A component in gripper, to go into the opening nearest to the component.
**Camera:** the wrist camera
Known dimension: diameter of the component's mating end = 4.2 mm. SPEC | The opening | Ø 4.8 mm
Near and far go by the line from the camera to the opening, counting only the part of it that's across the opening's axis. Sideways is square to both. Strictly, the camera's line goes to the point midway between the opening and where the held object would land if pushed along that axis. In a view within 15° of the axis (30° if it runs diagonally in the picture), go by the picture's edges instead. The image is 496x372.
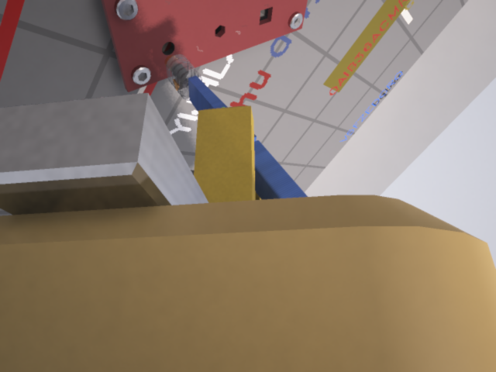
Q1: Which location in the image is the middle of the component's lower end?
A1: (170, 60)
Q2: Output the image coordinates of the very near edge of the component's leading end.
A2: (166, 56)
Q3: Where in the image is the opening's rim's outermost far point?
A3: (172, 52)
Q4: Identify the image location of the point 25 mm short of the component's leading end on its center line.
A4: (209, 108)
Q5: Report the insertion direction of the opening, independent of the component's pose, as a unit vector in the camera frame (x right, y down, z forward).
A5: [-0.57, -0.69, 0.44]
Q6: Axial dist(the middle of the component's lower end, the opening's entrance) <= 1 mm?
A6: no
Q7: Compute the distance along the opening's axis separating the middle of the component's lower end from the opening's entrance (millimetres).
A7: 6
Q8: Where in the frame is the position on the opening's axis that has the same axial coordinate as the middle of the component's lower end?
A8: (177, 58)
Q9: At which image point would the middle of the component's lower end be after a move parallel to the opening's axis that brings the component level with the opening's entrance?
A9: (161, 50)
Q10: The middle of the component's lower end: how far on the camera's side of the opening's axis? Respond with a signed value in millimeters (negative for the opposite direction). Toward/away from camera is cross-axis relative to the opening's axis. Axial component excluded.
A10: 1
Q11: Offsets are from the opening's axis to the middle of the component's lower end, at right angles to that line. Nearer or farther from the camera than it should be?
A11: nearer
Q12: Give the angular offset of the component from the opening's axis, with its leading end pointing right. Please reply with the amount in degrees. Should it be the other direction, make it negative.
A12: 2
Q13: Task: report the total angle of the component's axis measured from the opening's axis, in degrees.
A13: 2
